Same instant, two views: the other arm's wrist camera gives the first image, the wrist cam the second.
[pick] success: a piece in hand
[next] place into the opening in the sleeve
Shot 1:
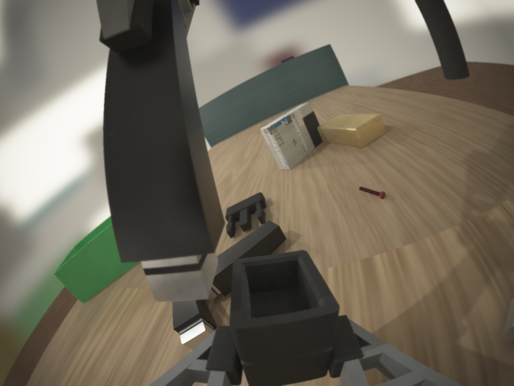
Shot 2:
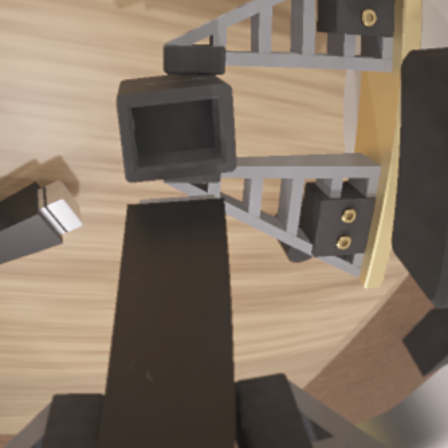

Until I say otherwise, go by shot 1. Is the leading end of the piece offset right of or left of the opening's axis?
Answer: Left
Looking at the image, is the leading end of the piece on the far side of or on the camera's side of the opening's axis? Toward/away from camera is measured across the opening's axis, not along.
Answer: Far side
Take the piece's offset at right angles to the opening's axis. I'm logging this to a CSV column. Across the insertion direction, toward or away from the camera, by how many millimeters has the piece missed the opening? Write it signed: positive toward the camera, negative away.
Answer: -4.1
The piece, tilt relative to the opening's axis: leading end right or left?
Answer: Right
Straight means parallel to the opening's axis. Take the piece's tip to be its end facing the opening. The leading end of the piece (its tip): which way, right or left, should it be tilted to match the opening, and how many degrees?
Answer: Left, 2°
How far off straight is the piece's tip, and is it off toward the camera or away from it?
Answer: 6°, toward the camera
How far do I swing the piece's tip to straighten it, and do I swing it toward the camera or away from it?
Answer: 6°, away from the camera
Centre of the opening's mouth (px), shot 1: (276, 281)
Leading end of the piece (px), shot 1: (190, 281)
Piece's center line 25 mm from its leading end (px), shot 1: (163, 166)
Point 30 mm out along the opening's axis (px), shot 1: (262, 130)
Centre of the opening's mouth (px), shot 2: (178, 134)
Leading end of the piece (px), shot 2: (178, 218)
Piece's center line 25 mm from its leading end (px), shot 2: (177, 288)
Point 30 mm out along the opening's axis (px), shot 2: (198, 186)
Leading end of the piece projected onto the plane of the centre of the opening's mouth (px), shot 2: (178, 216)
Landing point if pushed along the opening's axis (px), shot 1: (192, 286)
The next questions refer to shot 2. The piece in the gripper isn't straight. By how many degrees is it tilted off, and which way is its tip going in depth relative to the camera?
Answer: 2°, tip toward the camera
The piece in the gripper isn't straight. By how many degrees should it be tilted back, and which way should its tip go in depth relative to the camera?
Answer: 2°, tip away from the camera
